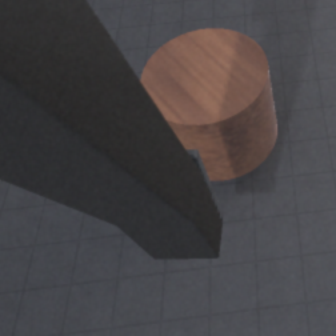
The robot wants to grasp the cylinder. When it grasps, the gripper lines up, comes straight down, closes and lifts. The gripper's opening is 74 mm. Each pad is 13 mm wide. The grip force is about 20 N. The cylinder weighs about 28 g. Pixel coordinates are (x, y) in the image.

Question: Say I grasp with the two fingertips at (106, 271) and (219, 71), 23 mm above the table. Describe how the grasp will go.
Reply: A finger hits the cylinder on the way in.
